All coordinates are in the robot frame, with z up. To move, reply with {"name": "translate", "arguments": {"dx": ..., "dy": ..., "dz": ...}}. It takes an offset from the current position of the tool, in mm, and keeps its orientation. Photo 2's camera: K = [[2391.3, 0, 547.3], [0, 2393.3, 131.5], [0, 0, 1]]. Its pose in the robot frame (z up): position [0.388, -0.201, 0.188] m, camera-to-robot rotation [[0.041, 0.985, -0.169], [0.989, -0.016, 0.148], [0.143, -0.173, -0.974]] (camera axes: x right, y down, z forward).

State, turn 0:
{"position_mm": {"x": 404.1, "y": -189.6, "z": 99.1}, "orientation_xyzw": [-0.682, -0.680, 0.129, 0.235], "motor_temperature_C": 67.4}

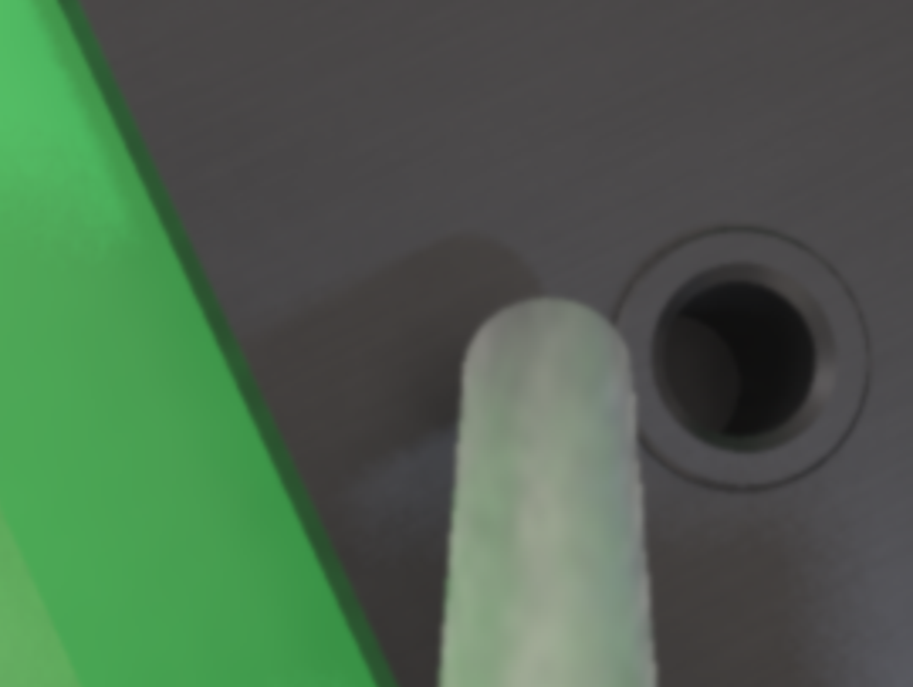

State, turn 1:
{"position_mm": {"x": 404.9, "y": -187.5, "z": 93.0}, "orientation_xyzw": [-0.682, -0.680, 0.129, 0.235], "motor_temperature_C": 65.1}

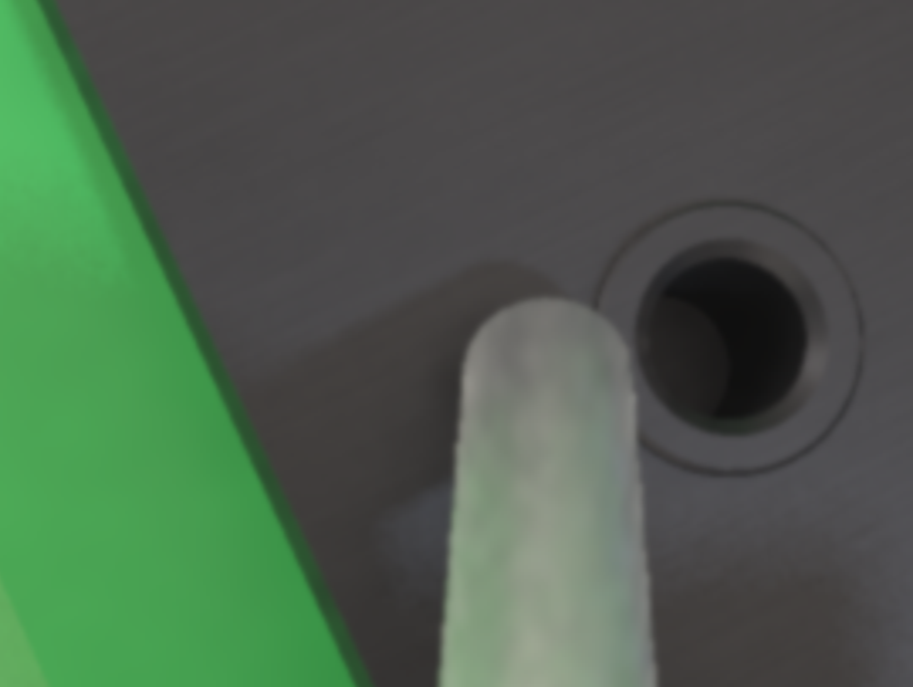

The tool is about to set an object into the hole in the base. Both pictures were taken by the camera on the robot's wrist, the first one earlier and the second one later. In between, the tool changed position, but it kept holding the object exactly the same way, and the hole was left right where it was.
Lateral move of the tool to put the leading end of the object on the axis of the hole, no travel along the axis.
{"name": "translate", "arguments": {"dx": -2.3, "dy": 12.2, "dz": 0.0}}
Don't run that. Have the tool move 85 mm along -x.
{"name": "translate", "arguments": {"dx": -85.0, "dy": 0.0, "dz": 0.0}}
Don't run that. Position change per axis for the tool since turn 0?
{"x": 0.8, "y": 2.1, "z": -6.1}
